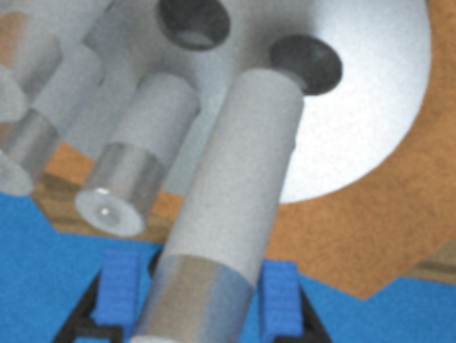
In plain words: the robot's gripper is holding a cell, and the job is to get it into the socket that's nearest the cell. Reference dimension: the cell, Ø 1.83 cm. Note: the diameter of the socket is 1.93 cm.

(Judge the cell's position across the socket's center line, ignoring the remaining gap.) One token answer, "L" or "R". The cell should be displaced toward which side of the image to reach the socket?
R
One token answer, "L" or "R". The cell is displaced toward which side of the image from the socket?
L
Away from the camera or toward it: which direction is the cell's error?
Away from the camera.
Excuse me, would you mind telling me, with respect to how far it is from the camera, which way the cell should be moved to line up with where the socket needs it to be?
Nearer the camera
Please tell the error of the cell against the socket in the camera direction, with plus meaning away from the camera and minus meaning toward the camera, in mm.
+4.0 mm
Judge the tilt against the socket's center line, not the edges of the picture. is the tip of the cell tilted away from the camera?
no
